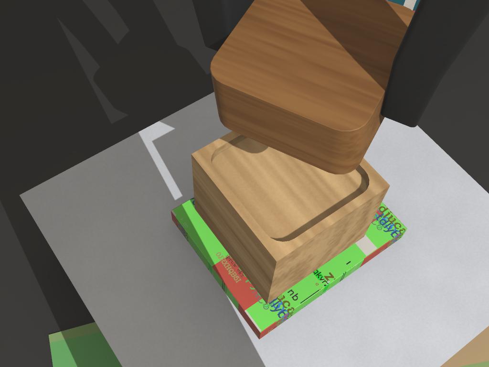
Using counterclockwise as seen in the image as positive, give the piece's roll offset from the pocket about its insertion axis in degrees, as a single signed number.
25
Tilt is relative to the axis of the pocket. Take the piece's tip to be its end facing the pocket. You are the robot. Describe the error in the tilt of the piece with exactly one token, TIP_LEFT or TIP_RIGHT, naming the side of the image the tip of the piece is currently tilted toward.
TIP_RIGHT
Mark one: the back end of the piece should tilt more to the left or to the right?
right
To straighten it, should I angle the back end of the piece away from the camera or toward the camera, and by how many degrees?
Away from the camera, 4 degrees
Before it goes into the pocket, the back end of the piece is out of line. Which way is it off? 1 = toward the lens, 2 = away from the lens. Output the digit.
1
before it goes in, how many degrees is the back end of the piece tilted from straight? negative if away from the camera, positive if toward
+4°
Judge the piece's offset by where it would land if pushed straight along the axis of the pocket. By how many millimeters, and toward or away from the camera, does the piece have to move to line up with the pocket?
1.0 mm away from the camera.
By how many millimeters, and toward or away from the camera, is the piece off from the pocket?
1.0 mm toward the camera.
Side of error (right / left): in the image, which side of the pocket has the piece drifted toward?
Right
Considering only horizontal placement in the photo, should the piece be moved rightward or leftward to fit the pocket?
It should be moved leftward.
